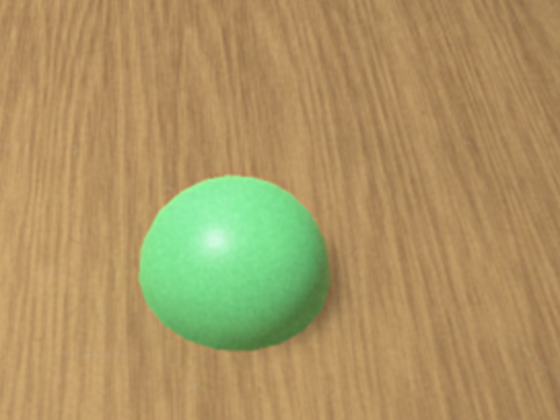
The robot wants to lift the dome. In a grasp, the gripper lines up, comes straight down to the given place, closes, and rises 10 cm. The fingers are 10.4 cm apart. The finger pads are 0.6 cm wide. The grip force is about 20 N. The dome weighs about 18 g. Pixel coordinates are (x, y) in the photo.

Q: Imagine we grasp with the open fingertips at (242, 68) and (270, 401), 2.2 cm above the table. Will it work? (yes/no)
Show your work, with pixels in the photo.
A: Way in: clear.
The fingers overlap it by 0.3 cm from their tips.
They meet a corner or a slope.
That's too steep for friction to hold.
Answer: no
